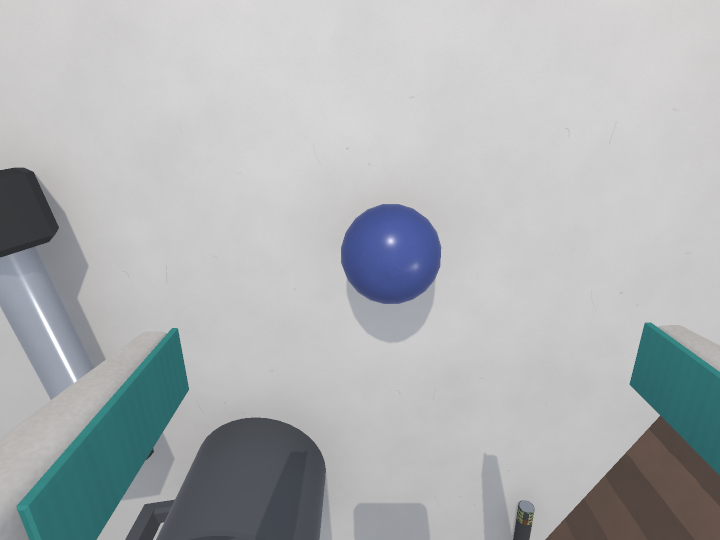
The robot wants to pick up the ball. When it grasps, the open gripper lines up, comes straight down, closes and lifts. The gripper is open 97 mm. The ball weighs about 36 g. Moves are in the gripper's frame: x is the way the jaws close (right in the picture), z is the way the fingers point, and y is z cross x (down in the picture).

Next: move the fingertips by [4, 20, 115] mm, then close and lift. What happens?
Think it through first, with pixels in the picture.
Open fingertips: [290, 266] and [489, 263]
Their height above the table: 27 mm
Way in: clear.
The fingers overlap it by 22 mm from their tips.
Width at the pads: 47 mm
Once gripped, the pads press on it about 10° from head-on.
Weight: about 36 g
Center of mass: [390, 254], 4 mm horizontally from the middle of where it's gripped
The pads can hold that.
Answer: It's held firmly, and lifts cleanly.
